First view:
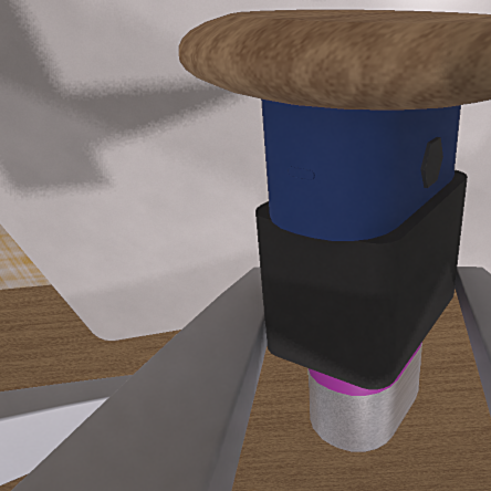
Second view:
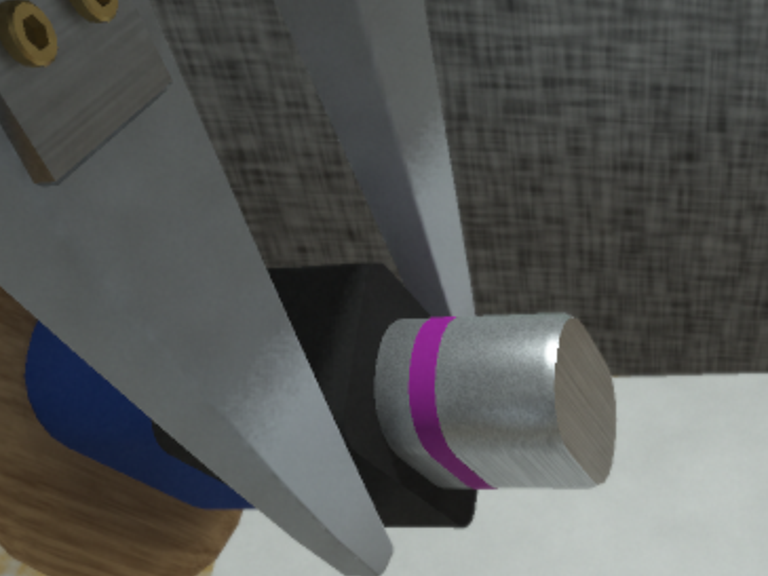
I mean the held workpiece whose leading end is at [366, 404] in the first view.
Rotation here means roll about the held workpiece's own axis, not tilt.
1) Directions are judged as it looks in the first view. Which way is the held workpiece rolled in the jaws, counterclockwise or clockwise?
Clockwise

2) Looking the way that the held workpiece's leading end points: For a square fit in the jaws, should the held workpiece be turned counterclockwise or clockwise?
Counterclockwise

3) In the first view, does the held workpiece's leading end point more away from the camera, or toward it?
Away

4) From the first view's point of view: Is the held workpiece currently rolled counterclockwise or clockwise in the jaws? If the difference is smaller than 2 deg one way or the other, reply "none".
Clockwise

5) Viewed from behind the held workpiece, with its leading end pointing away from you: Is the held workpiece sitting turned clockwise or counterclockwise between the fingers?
Clockwise
